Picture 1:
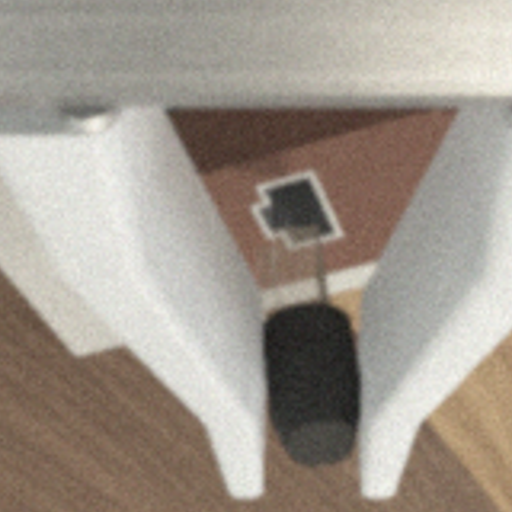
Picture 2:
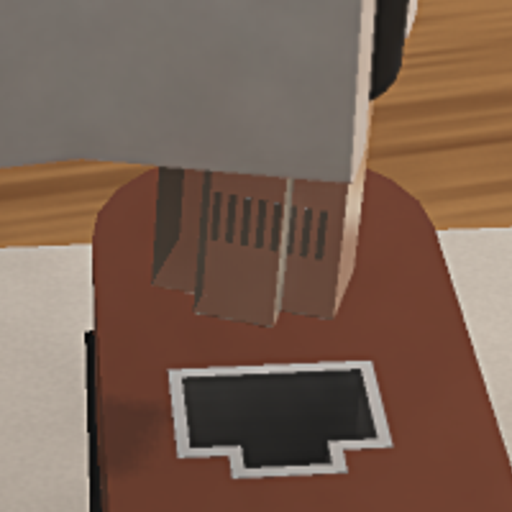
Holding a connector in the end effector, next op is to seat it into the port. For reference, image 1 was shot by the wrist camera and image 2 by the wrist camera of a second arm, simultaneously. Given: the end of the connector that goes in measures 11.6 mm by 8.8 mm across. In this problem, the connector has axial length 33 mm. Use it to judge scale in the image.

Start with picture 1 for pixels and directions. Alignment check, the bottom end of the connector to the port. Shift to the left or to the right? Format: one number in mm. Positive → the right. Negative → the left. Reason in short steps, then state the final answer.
Tip at (294, 255), port at (300, 211)
Gap along the axis ≈ 10.8 mm
Pushed straight in, it lands at (294, 203)
Its miss has a component of 5.8 px to the left
Scale that way ≈ 6.66 px/mm
Offset = 5.8 / 6.66 = 0.9 mm
So: 0.9
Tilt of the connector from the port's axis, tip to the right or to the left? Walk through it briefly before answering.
Tip at (294, 255)
30 mm back along its center line: (319, 427)
If it were straight, that would be at (291, 425)
The difference has a component of 27.7 px to the right
At about 7.82 px/mm, that's 27.7 / 7.82 = 3.5 mm
Its tail end leans asin(3.5 / 30) = 7° that way, so its tip points to the left
So: Left
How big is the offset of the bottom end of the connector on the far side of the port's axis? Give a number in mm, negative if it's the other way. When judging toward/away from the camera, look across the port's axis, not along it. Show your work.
Picture 1: tip at (294, 255), port at (300, 211)
Picture 2: tip at (253, 280), port at (277, 408)
Let g be the gap along the axis, d the offset away from picture 1's camera, and s the offset to the right in picture 1
s ≈ -0.9 mm
In picture 1 it looks 6.1 mm out along the axis: 0.69 g + 0.73 d = 6.1
In picture 2 it looks -1.9 mm across the axis (right is positive): 0.98 d + 0.22 s = -1.9
Solving: g = 10.7 mm, d = -1.7 mm
So: -1.7
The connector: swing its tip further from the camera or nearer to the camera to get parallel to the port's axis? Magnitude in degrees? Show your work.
Tip at (294, 255)
30 mm back along its center line: (319, 427)
If it were straight, that would be at (291, 425)
The difference has a component of 3.2 px further from the camera
At about 4.53 px/mm, that's 3.2 / 4.53 = 0.7 mm
Its tail end leans asin(0.7 / 30) = 1° that way, so its tip points nearer to the camera
So: Further, 1°
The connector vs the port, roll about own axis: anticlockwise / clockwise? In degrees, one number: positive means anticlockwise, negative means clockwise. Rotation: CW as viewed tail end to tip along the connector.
-20
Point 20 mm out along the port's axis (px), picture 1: (299, 311)
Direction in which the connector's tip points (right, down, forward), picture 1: [-0.12, -0.82, 0.56]
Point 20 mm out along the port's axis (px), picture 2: (288, 154)
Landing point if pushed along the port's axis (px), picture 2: (249, 411)
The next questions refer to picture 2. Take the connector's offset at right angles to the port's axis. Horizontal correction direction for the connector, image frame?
right
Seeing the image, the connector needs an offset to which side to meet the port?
The right
